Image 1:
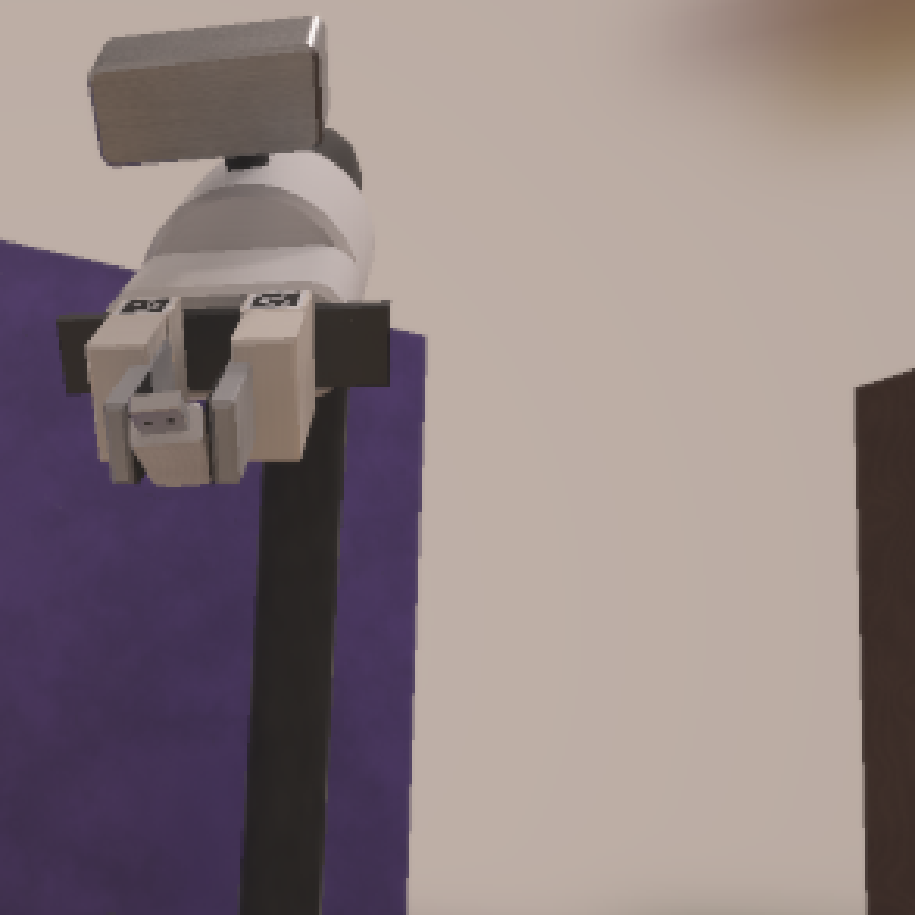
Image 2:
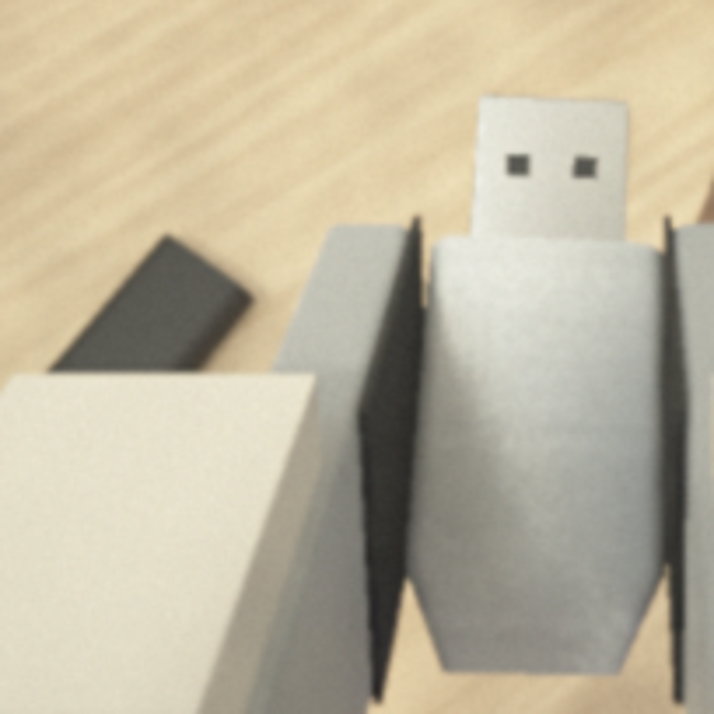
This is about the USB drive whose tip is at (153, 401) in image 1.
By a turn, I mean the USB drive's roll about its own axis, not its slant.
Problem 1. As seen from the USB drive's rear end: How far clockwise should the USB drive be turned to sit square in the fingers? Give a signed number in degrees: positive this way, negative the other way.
-4.6

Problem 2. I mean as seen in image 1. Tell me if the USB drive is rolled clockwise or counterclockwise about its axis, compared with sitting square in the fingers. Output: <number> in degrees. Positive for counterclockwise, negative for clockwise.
4.6
